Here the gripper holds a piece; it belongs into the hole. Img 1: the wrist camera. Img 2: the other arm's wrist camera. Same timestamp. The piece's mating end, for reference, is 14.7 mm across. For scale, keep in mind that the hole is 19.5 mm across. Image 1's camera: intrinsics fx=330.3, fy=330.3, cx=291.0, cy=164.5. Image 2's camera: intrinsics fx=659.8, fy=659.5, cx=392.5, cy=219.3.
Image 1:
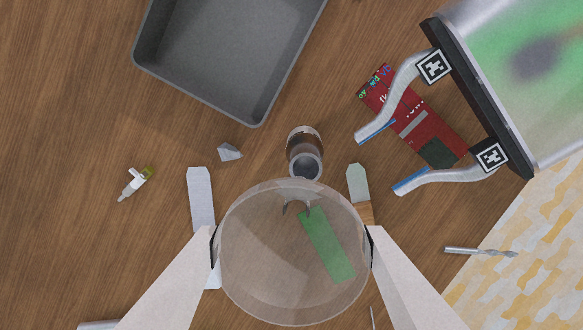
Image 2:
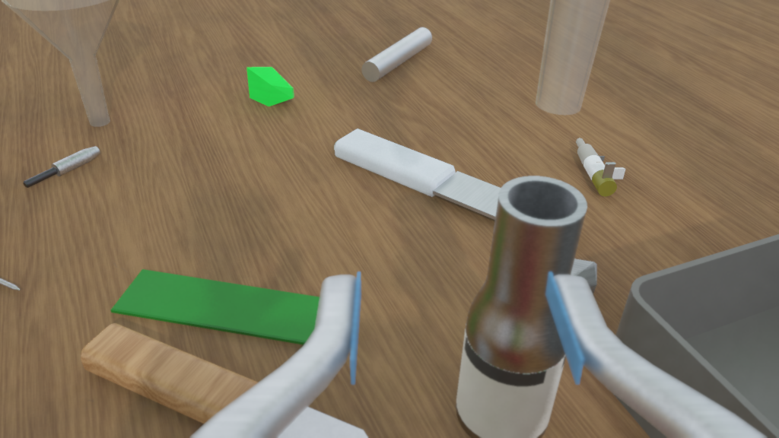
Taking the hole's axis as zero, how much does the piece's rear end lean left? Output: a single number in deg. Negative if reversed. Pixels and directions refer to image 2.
-0.9

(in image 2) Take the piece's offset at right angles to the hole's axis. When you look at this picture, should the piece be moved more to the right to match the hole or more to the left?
right

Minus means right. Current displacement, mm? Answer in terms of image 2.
0.7 mm

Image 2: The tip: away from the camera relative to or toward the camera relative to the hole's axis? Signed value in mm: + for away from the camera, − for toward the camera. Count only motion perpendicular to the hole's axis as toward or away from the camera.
+5.4

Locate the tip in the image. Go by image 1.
(299, 184)

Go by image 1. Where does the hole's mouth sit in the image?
(305, 168)

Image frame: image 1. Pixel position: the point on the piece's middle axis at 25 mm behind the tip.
(297, 198)

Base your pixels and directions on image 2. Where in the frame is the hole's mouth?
(542, 199)

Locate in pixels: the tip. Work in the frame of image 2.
(558, 105)

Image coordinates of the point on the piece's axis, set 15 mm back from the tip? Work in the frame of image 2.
(569, 50)

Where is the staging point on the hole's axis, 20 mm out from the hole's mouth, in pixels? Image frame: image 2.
(554, 137)

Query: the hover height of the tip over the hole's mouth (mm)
26.7 mm

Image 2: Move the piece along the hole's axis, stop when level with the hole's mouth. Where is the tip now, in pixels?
(542, 189)

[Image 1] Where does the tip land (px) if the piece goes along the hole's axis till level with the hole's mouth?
(299, 172)

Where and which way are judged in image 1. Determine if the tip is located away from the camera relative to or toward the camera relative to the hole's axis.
Away

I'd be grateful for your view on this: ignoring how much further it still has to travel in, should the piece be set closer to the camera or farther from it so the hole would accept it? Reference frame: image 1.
closer
